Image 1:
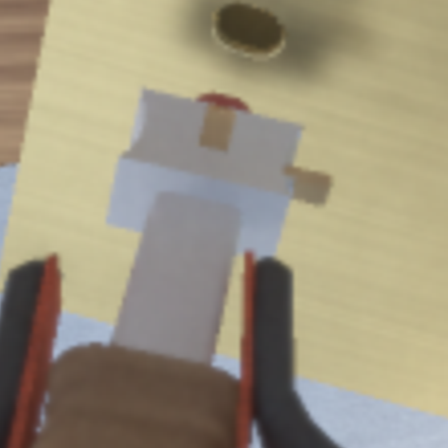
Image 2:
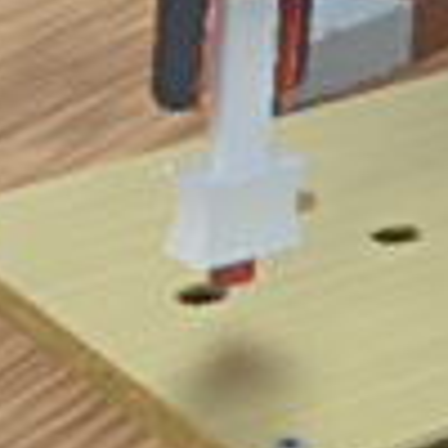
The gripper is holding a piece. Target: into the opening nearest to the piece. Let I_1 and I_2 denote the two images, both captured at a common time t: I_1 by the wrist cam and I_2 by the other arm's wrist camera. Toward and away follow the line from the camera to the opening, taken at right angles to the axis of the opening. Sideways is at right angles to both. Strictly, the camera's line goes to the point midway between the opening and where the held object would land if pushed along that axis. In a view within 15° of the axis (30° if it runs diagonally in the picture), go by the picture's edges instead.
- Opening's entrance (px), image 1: [248, 31]
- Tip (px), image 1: [222, 112]
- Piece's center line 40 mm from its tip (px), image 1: [157, 370]
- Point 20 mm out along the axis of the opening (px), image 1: [211, 135]
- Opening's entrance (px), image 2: [201, 293]
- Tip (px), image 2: [231, 279]
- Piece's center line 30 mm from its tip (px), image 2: [242, 75]
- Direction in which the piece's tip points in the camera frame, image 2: [0.02, 0.88, 0.47]
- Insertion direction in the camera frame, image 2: [0.07, 0.87, 0.49]
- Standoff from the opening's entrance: 5.5 mm
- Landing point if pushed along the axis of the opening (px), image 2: [231, 313]
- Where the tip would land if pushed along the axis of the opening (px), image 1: [231, 84]

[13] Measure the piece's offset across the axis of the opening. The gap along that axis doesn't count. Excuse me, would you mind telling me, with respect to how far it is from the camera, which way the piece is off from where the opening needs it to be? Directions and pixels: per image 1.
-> Too far from the camera

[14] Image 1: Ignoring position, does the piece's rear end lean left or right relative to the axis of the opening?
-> Right

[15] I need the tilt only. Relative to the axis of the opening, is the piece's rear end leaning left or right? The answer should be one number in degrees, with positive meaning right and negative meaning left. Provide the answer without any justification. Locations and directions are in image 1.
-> 3

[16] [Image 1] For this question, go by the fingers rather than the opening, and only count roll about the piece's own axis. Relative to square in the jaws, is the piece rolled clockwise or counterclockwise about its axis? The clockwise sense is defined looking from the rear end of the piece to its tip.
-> Clockwise

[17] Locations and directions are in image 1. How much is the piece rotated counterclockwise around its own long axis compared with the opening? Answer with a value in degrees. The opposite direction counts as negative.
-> 2
